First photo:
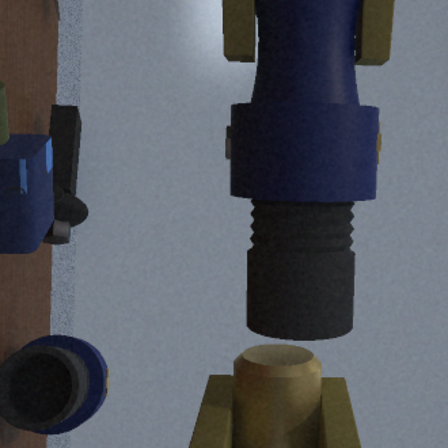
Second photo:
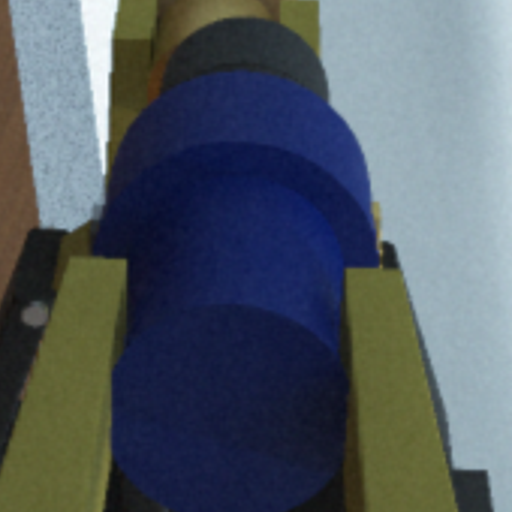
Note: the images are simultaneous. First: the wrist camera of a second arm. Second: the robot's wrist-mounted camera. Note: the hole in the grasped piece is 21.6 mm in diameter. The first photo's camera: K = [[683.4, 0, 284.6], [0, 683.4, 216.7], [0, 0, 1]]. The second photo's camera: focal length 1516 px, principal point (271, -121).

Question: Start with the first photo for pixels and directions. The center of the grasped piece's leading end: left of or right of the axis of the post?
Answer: Right
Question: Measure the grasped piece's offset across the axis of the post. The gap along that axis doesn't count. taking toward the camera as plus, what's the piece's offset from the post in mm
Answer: -4.1 mm
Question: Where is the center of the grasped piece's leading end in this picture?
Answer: (299, 326)
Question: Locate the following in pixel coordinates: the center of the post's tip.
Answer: (277, 354)
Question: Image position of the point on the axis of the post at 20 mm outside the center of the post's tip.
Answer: (280, 271)
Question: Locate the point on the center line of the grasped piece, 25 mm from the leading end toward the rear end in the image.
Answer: (302, 224)
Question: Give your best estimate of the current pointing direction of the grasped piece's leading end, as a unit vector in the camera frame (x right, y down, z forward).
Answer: [-0.02, 0.99, 0.10]
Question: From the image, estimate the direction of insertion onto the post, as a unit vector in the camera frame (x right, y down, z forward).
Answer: [-0.03, 0.99, 0.11]
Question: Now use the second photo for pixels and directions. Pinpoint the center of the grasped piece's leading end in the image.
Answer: (244, 94)
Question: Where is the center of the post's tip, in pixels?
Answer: (212, 101)
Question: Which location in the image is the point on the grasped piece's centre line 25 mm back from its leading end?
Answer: (241, 168)
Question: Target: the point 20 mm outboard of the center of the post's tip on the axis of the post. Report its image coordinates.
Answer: (207, 158)
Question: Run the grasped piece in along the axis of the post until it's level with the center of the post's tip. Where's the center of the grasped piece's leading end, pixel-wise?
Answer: (245, 78)
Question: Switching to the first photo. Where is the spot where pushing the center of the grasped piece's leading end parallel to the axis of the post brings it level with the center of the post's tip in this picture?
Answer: (298, 349)
